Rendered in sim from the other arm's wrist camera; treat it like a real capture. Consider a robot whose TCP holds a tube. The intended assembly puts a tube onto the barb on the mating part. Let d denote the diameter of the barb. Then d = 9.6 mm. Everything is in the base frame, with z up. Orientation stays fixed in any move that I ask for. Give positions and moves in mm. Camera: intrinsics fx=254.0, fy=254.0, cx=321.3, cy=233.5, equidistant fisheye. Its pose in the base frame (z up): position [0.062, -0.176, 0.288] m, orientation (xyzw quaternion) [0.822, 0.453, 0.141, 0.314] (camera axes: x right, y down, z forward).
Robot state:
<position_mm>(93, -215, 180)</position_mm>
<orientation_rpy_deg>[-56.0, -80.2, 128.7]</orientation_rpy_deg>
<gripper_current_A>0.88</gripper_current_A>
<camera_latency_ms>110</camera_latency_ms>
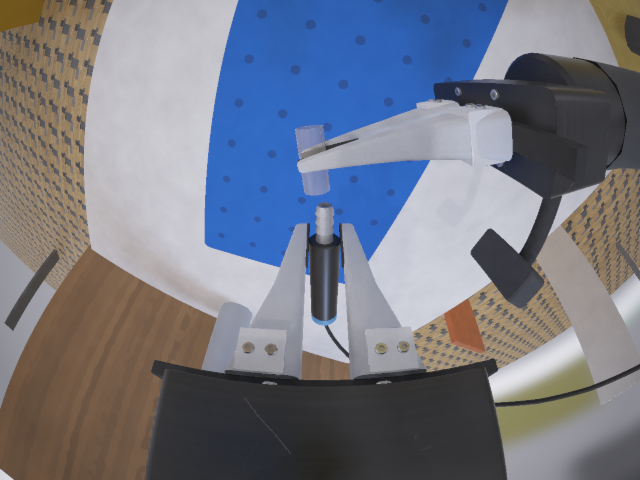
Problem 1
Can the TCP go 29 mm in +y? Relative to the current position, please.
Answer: (0, 29, 0)
